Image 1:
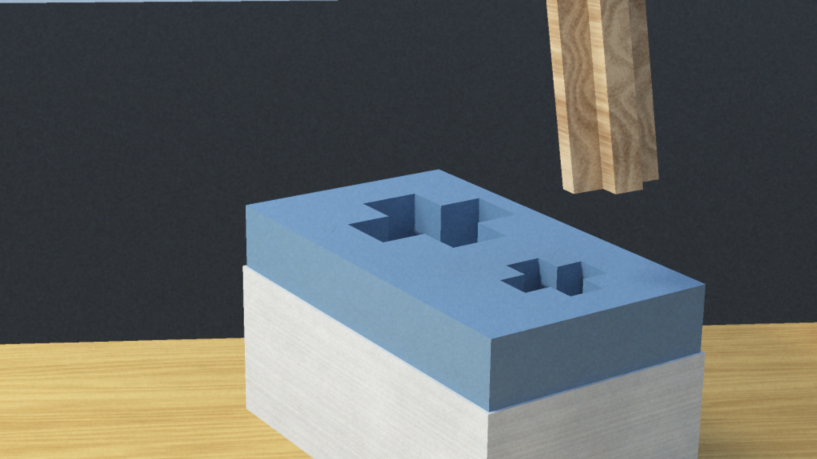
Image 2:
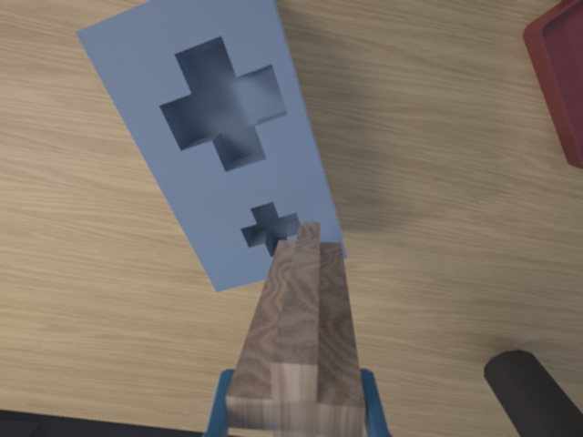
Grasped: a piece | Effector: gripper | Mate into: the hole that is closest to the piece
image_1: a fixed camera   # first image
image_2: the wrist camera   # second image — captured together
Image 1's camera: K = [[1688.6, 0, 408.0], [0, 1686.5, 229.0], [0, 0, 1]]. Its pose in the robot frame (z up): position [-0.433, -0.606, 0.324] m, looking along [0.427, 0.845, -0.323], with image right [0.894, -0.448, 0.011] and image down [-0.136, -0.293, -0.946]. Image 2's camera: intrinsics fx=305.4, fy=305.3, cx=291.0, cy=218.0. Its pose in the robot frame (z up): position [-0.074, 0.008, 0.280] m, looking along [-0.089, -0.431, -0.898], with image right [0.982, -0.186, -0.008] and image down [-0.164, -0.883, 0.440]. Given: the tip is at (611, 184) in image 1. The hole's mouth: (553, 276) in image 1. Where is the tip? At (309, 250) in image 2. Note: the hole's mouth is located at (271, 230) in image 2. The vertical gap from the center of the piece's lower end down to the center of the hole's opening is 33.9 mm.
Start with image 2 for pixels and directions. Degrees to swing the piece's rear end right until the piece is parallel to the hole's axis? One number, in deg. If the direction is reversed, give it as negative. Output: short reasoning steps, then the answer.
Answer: Tip at (309, 250)
50 mm back along its center line: (305, 300)
If it were straight, that would be at (315, 312)
The difference has a component of 10.8 px left
At about 2.36 px/mm, that's 10.8 / 2.36 = 4.6 mm
Its rear end leans asin(4.6 / 50) = 5° that way, so its tip points right
Answer: 5
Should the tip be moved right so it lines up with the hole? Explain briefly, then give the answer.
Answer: Tip at (309, 250), hole at (271, 230)
Gap along the axis ≈ 33.9 mm
Pushed straight in, it lands at (307, 223)
Its miss has a component of 35.5 px right
Scale that way ≈ 1.47 px/mm
Offset = 35.5 / 1.47 = 24.1 mm
Answer: No
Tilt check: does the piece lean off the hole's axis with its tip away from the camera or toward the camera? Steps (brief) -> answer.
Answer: If it were straight, the piece would be seen about 32° from end-on
It's seen about 25° from end-on
Its rear end leans 32 - 25 = 7° toward the camera, so its tip points away from the camera
Answer: Away
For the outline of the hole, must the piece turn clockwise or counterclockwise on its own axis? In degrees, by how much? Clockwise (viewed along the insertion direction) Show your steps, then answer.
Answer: Across its tip, its midline runs from (279, 249) to (340, 251)
Matched to the hole, that would run from (280, 257) to (339, 242)
So it's rolled about 17° clockwise
Answer: 17° counterclockwise
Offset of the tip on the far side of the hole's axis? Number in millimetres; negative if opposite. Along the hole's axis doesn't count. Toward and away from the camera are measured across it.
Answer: -6.4
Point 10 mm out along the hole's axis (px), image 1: (554, 252)
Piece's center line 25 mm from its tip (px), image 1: (605, 120)
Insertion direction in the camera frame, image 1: [-0.01, 0.95, 0.32]
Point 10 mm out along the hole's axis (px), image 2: (270, 238)
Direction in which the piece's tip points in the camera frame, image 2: [0.10, -0.32, 0.94]
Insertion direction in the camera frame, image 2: [0.01, -0.44, 0.90]
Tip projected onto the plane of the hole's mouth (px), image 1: (606, 266)
